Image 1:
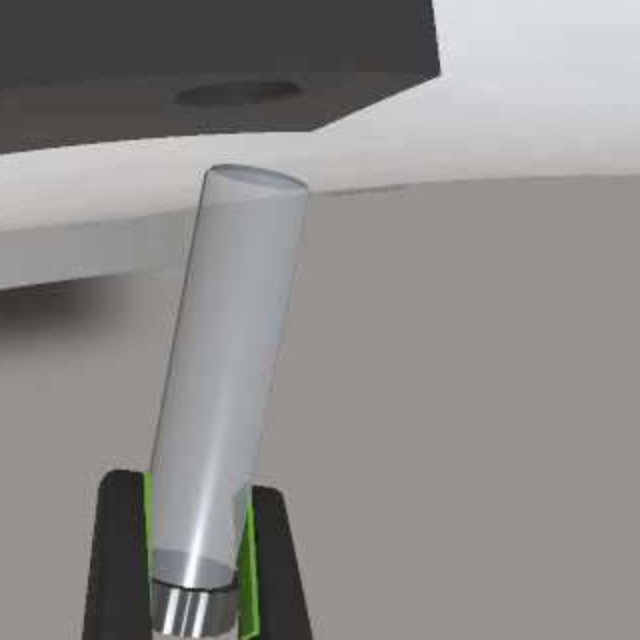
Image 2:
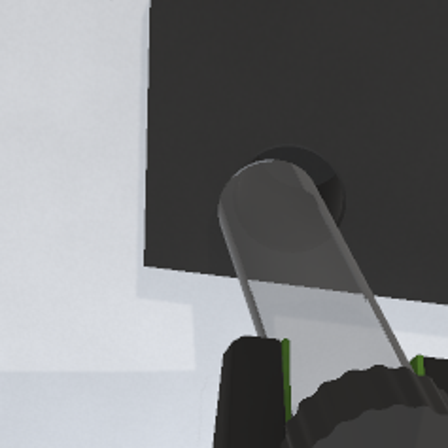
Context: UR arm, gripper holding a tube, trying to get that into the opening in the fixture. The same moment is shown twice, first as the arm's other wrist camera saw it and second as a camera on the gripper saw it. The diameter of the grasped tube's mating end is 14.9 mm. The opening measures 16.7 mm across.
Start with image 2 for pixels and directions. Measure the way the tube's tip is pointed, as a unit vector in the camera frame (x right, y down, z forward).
[-0.22, -0.59, 0.78]

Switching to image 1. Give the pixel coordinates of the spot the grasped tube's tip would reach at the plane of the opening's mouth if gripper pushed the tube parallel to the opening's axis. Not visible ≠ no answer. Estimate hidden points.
(251, 98)

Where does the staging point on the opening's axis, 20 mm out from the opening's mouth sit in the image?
(251, 238)

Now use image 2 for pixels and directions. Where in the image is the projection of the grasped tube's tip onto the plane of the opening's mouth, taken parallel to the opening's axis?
(274, 178)

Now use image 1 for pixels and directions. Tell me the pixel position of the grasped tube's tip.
(258, 177)

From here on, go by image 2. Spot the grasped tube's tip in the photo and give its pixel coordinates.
(267, 205)

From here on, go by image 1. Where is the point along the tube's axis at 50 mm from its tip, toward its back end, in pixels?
(191, 522)

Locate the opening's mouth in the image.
(238, 94)

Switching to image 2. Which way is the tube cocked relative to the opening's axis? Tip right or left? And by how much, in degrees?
left, 16°

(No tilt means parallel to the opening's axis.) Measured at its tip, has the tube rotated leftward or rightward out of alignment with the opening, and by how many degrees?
Leftward, 16°

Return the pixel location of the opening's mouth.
(289, 199)

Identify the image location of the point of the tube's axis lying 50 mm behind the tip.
(351, 400)

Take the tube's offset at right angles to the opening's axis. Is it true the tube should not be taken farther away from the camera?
No

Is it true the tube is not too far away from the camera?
Yes

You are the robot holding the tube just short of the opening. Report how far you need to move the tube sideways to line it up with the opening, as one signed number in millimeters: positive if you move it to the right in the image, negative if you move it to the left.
+3.0 mm

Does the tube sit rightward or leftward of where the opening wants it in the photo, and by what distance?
Leftward, 3.0 mm
